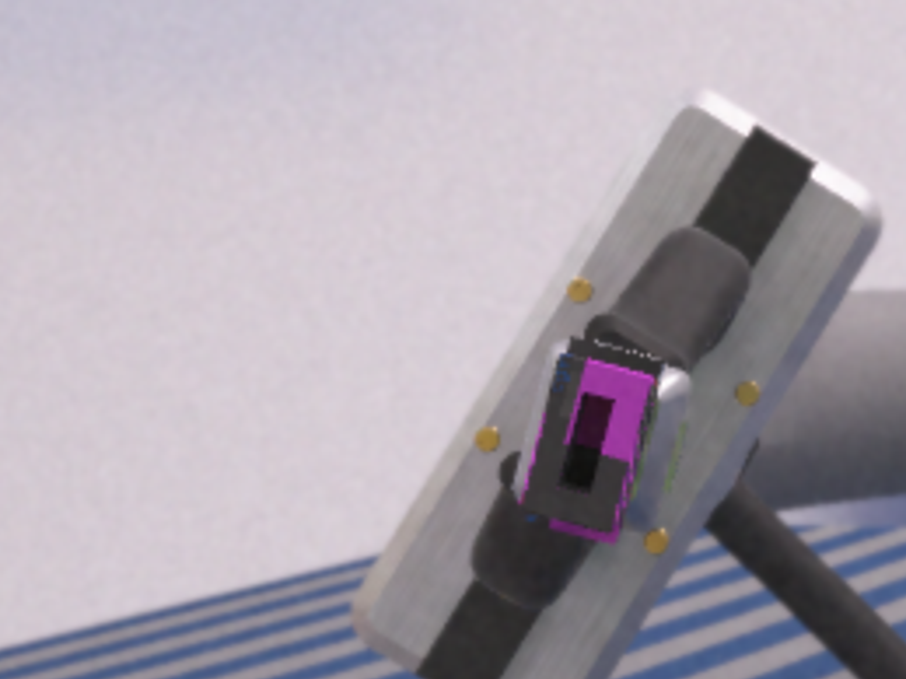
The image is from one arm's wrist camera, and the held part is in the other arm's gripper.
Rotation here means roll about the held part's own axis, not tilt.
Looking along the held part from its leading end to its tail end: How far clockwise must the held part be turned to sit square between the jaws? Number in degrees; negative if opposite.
16.7

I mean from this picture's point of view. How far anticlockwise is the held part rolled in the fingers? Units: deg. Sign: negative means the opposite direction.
16.7

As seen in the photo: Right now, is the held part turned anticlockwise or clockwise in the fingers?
Anticlockwise

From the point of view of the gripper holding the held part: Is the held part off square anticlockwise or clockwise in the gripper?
Clockwise
